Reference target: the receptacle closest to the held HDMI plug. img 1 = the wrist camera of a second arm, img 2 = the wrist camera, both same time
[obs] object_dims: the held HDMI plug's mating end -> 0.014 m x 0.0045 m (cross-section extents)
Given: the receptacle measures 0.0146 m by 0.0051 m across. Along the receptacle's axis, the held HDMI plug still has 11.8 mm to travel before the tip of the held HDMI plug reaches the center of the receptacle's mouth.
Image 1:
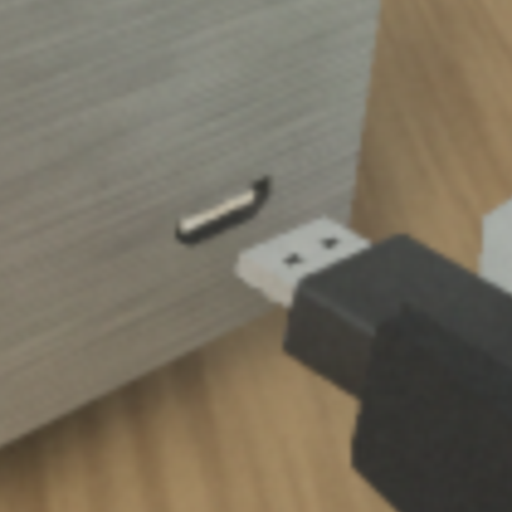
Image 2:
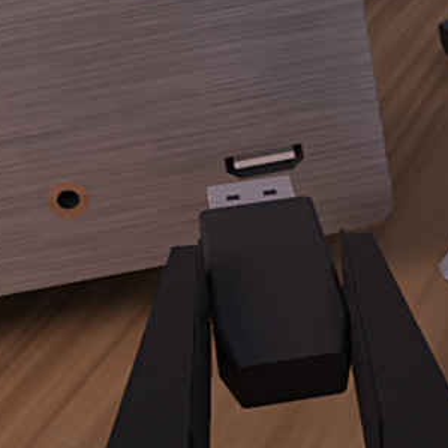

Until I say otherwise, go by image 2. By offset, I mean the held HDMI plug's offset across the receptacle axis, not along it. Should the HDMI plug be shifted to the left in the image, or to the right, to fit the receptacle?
It should be shifted to the right.
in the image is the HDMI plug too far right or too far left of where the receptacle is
too far left
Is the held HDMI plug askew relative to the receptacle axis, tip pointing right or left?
Left
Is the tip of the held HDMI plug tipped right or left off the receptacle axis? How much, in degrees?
4° left
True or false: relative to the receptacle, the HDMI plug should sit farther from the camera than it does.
True
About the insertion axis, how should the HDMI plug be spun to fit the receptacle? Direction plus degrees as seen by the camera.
CCW 6°
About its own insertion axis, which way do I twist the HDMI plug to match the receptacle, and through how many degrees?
Counterclockwise, through 6 degrees.
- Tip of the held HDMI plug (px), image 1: (277, 251)
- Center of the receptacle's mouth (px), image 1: (223, 214)
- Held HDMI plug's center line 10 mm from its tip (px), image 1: (348, 294)
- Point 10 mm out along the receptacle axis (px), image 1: (285, 254)
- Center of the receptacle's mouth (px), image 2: (264, 162)
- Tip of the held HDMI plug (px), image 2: (248, 191)
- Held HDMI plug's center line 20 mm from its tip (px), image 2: (267, 270)
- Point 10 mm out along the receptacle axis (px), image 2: (269, 195)
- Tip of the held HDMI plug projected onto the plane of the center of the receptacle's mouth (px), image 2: (244, 152)
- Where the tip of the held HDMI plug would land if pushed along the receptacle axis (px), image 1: (204, 202)
